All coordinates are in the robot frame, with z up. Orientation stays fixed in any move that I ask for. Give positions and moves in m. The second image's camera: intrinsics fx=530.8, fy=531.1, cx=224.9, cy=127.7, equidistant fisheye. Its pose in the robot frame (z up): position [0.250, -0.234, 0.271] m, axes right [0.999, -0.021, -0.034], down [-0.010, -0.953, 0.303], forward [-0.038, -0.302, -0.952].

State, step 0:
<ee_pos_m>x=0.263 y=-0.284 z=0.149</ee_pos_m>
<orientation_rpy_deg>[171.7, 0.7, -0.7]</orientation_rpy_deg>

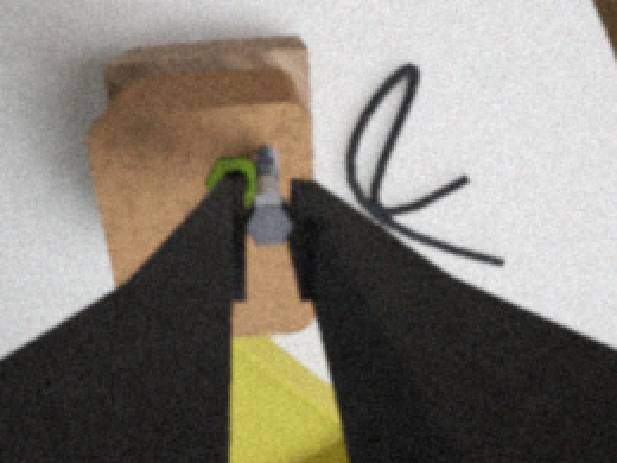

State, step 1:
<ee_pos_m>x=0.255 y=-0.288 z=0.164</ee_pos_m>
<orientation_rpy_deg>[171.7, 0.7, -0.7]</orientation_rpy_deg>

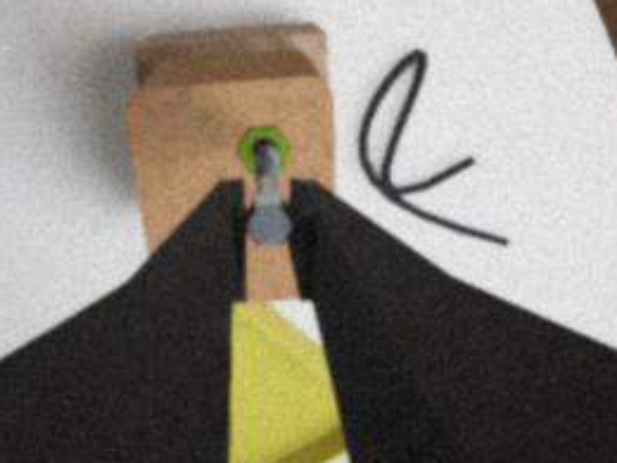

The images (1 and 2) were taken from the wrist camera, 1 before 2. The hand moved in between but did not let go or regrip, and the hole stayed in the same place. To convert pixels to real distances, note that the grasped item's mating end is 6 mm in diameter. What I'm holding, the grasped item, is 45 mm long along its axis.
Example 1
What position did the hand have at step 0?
x=0.263 y=-0.284 z=0.149
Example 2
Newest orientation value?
[171.7, 0.7, -0.7]
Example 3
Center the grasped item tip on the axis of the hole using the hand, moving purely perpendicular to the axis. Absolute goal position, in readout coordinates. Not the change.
x=0.255 y=-0.293 z=0.164
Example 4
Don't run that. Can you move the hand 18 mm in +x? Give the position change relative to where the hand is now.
x=0.018 y=0.000 z=0.000
